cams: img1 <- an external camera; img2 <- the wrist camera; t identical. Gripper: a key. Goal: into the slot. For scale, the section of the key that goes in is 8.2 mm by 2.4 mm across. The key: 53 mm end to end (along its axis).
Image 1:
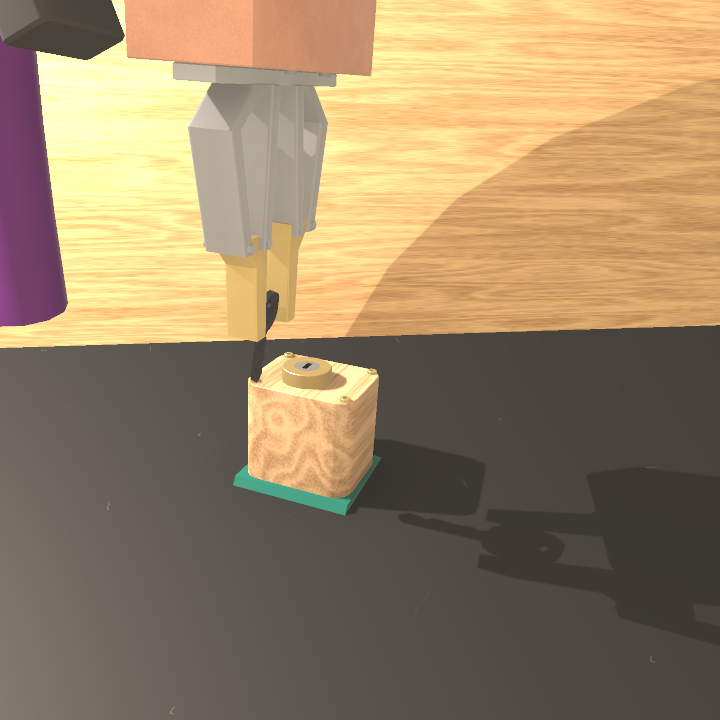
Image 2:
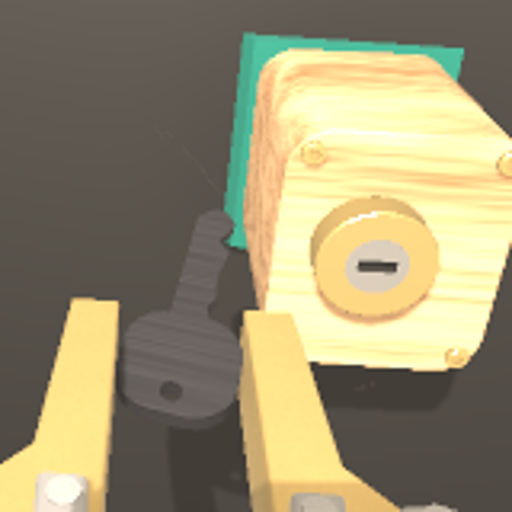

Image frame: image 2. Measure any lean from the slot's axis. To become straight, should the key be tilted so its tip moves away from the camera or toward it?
It should be tilted so its tip moves away from the camera.
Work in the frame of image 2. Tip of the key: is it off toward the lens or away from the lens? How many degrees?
Toward the lens, 8°
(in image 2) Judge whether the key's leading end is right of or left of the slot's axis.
Left
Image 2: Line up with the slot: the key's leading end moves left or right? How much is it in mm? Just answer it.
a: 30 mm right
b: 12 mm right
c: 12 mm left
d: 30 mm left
a
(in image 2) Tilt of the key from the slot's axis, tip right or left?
Right
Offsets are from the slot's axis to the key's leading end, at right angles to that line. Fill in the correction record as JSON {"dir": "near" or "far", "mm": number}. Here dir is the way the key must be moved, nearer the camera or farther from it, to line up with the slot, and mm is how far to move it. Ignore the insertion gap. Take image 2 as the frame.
{"dir": "far", "mm": 25}
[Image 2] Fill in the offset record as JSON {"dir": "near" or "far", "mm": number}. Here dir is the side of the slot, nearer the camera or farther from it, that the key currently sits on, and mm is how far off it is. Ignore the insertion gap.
{"dir": "near", "mm": 25}
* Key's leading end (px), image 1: (255, 380)
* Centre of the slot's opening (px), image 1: (307, 365)
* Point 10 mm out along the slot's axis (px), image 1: (307, 349)
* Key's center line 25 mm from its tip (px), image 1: (260, 342)
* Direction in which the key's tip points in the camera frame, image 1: [-0.19, 0.77, 0.61]
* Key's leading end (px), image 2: (219, 214)
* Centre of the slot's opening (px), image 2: (377, 266)
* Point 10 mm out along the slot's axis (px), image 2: (388, 292)
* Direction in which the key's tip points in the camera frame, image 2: [0.29, -0.60, 0.75]
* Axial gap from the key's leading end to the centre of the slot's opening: 3 mm
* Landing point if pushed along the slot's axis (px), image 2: (218, 208)
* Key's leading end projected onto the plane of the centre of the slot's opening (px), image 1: (255, 385)
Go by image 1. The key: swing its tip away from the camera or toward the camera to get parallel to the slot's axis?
Toward
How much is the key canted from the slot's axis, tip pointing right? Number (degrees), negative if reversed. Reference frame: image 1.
-6
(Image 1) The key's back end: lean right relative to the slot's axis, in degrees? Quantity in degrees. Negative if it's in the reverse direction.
6
